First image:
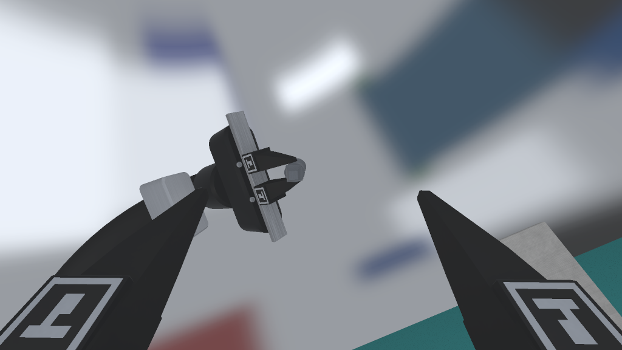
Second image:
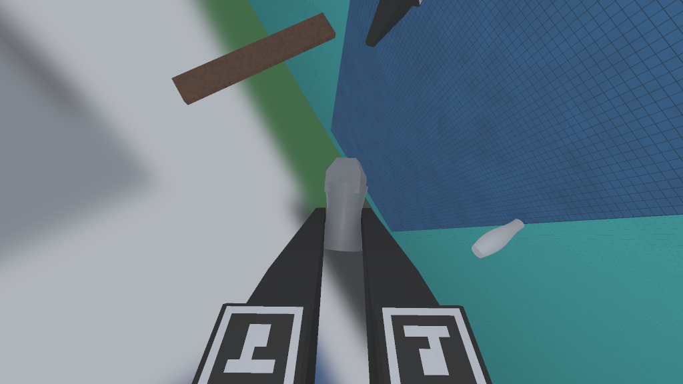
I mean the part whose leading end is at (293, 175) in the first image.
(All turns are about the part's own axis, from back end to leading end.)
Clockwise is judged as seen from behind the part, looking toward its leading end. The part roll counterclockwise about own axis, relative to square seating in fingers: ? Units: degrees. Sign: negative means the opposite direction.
14
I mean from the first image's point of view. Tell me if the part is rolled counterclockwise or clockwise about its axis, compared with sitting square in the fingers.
clockwise
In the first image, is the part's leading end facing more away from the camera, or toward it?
toward
